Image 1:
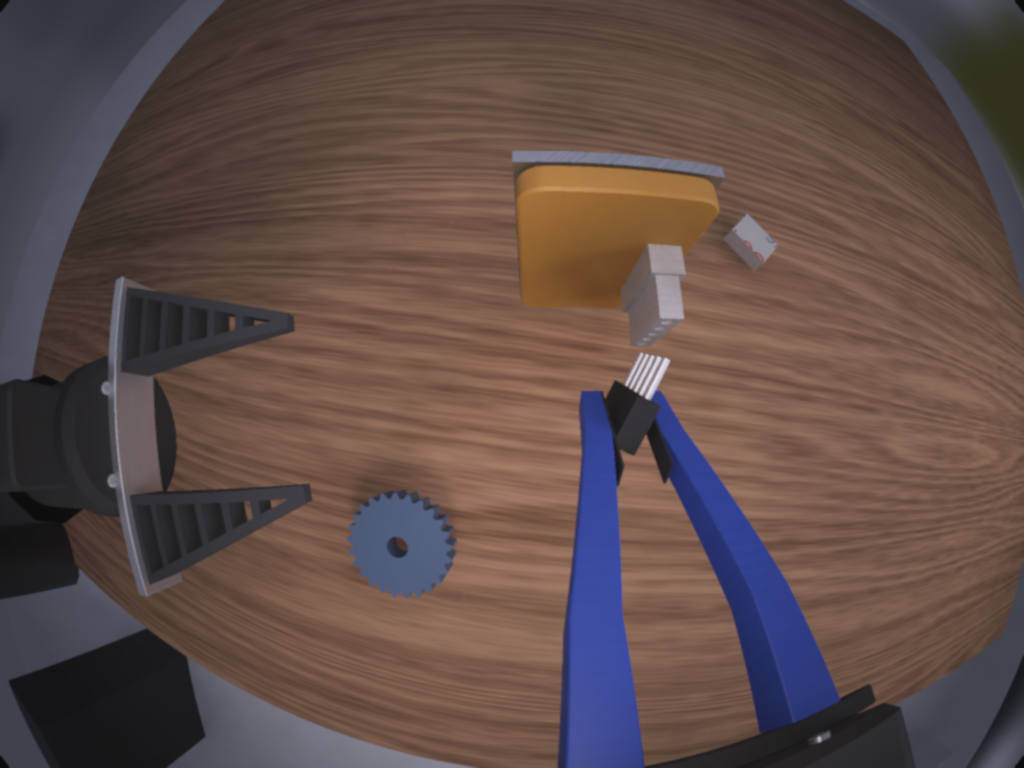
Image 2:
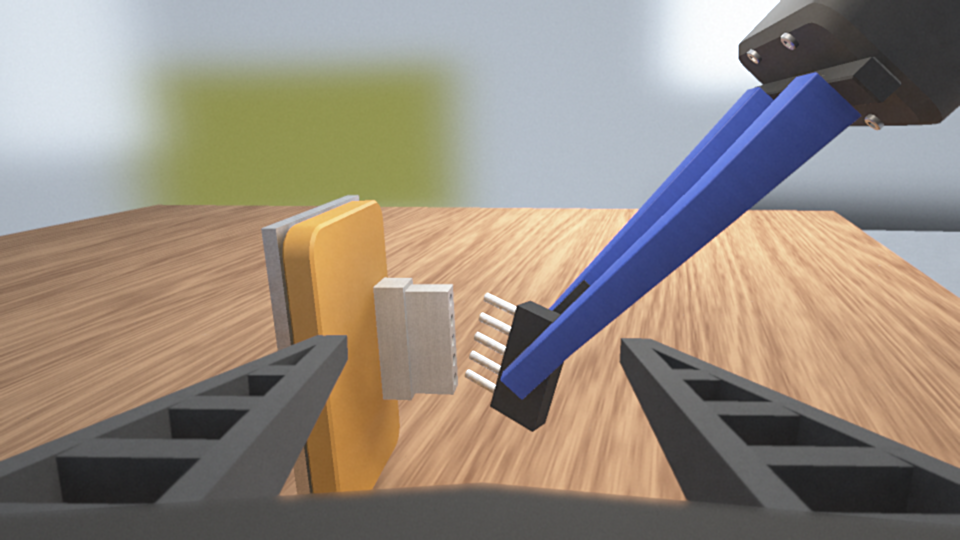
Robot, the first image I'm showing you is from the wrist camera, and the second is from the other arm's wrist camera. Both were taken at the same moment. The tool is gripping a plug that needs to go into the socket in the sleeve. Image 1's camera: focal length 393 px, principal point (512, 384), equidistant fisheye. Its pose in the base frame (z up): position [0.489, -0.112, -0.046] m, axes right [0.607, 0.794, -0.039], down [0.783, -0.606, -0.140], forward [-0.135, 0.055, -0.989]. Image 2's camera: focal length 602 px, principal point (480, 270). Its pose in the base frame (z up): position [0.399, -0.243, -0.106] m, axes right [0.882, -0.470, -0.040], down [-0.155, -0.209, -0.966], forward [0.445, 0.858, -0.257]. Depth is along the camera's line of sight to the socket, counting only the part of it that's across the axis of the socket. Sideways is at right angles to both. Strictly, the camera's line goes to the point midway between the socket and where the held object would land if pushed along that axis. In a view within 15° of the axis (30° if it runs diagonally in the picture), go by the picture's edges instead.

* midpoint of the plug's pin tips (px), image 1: (653, 356)
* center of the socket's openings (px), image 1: (654, 334)
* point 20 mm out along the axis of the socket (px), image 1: (657, 384)
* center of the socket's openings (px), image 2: (453, 340)
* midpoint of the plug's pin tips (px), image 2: (476, 336)
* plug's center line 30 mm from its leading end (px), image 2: (543, 372)
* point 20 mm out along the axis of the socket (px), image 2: (505, 341)
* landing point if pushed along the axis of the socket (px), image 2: (451, 335)
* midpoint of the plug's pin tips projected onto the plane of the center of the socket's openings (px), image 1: (651, 332)

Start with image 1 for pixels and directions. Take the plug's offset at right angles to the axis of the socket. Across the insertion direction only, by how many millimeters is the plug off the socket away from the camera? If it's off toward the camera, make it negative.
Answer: -3.1 mm

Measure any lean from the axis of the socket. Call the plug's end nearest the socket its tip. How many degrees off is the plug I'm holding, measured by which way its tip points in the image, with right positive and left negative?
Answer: 30°

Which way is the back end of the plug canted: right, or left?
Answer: It's canted left.

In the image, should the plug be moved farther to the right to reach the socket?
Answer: Yes

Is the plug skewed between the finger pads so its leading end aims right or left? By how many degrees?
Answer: right, 26°

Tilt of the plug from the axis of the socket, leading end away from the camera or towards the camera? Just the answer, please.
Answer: towards

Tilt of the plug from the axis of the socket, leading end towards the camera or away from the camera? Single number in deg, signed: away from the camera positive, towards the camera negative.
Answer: -6

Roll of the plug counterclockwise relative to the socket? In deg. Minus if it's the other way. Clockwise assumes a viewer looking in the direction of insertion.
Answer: -2

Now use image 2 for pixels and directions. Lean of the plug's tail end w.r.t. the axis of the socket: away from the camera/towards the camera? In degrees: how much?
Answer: towards, 21°

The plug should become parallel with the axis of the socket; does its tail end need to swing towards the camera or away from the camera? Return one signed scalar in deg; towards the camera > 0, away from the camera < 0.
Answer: -21
